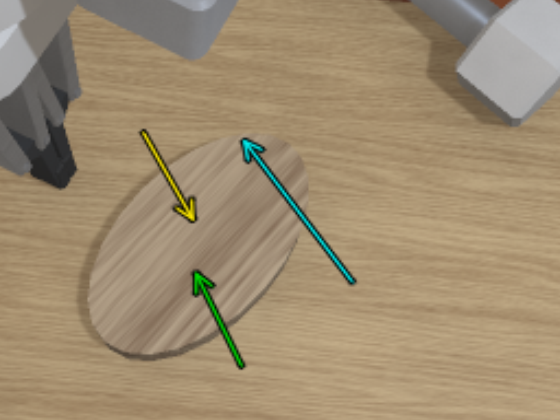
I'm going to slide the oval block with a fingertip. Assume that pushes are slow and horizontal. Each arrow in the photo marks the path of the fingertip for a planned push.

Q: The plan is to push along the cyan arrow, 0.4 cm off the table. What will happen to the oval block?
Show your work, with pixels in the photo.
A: The push goes from (352, 281) to (244, 141).
In the photo, it goes mostly up.
The center of mass is at (202, 242).
The push's line passes right of the center of mass.
Pushing up, right of the center of mass, turns it counterclockwise.
Answer: It slides, and turns counterclockwise by about 35° (seen from above).
